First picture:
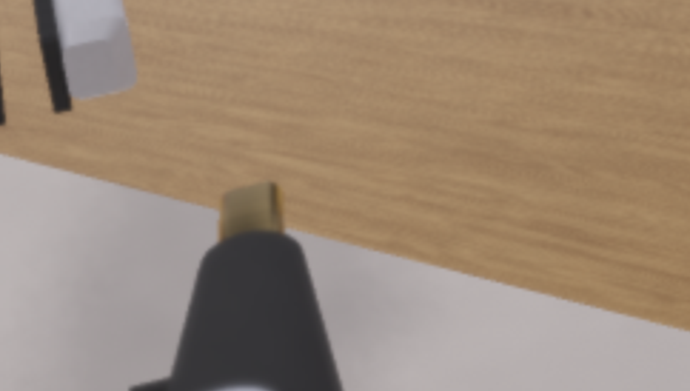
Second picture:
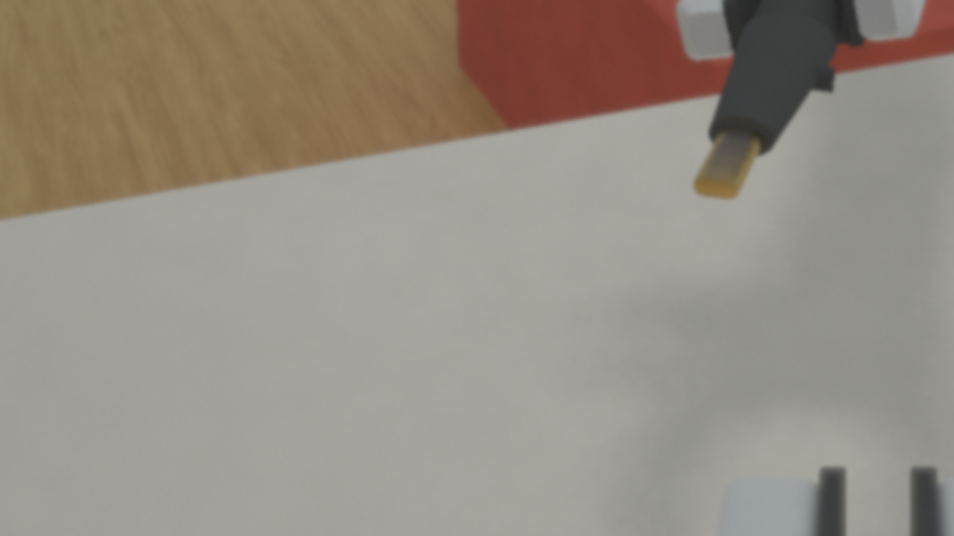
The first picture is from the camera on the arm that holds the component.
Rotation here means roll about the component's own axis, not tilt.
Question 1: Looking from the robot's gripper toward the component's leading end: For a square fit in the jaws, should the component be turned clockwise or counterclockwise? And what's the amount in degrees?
14.7 degrees clockwise
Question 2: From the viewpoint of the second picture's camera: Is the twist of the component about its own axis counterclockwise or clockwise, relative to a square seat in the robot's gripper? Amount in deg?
14.7 degrees clockwise
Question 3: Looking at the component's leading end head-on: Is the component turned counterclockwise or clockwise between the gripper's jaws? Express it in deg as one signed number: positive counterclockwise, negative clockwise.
-14.7
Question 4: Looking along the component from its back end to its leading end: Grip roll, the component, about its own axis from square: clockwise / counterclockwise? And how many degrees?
14.7 degrees counterclockwise
